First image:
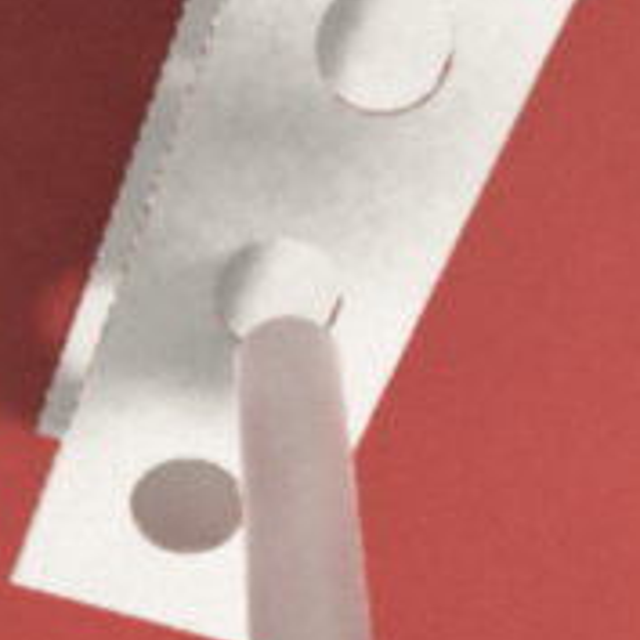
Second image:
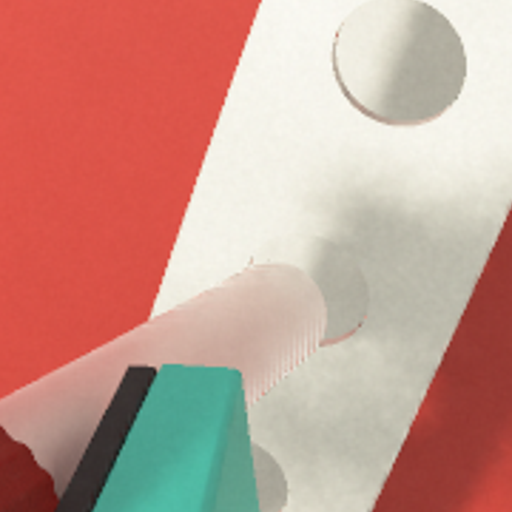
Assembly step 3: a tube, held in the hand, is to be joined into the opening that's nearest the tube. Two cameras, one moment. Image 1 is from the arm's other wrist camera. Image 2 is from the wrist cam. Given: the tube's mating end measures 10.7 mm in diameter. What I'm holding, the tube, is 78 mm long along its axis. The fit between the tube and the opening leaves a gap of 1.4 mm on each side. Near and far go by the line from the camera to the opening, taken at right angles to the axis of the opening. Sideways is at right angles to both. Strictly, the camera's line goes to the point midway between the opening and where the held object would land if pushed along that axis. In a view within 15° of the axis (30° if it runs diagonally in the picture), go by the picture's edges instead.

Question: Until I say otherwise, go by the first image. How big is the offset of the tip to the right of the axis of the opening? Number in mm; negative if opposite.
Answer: 0.5

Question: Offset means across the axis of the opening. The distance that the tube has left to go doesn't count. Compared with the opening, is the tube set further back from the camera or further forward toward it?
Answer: Further back

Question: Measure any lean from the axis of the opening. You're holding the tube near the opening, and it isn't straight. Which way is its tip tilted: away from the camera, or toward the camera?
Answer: toward
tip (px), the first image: [287, 350]
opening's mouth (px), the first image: [278, 297]
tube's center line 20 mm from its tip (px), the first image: [299, 501]
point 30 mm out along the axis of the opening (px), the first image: [293, 447]
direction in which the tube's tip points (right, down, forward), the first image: [-0.07, -0.78, 0.62]
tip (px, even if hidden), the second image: [278, 311]
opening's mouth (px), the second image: [306, 291]
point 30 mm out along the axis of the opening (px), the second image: [219, 441]
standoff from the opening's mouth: 8.4 mm
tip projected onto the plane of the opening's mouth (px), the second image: [300, 275]
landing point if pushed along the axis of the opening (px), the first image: [283, 313]
